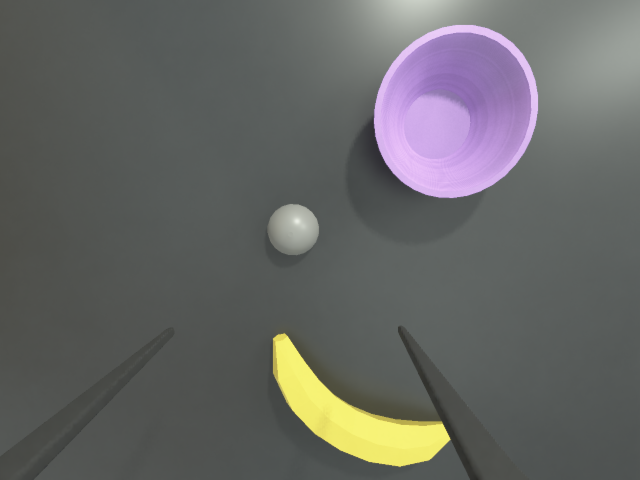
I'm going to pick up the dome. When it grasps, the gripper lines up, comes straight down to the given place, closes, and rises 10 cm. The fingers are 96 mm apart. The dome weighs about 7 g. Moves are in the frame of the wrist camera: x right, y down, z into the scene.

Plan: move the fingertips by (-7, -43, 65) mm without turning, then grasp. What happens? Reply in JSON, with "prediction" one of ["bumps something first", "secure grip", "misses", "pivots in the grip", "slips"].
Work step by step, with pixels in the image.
Open fingertips: (214, 234) and (360, 232)
Their height above the table: 12 mm
Way in: clear.
The fingers overlap it by 6 mm from their tips.
They meet a corner or a slope.
That's too steep for friction to hold.
Answer: {"prediction": "slips"}

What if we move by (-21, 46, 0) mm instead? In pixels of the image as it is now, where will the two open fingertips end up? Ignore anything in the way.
(126, 437) and (349, 436)

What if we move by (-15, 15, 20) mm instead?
(164, 347) and (356, 345)

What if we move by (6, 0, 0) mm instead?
(189, 330) and (413, 329)

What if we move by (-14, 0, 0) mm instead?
(142, 330) and (366, 329)
